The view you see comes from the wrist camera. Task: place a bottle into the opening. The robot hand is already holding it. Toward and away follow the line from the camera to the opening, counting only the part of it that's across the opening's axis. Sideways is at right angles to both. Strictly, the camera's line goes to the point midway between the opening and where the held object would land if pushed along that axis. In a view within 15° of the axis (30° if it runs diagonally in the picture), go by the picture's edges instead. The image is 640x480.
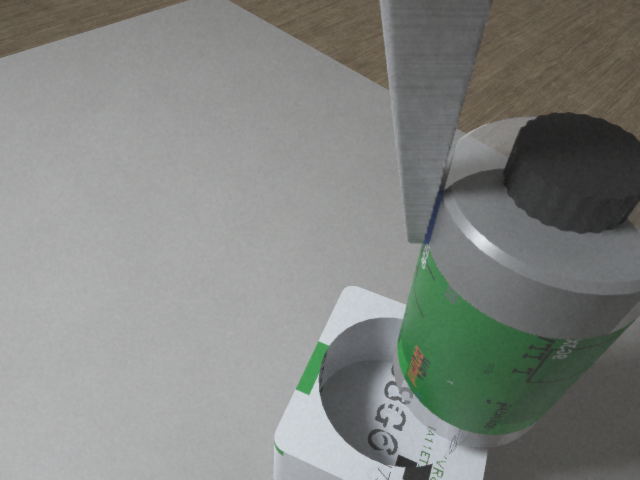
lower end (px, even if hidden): [466, 372]
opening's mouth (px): [396, 384]
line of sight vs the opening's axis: 28°
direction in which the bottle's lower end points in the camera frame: [0.00, 0.64, 0.77]
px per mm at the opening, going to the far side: 1.9
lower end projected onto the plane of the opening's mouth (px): [458, 385]
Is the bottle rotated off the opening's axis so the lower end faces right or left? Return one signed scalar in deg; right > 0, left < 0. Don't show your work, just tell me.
+3
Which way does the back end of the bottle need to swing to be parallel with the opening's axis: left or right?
right
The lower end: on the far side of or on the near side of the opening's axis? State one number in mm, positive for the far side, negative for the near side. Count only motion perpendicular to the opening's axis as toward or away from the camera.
+17
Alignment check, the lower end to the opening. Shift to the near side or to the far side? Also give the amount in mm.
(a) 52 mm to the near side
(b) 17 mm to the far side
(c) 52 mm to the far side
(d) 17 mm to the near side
d
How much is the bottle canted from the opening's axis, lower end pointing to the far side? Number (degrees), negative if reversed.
+4
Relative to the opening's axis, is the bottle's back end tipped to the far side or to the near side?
near side
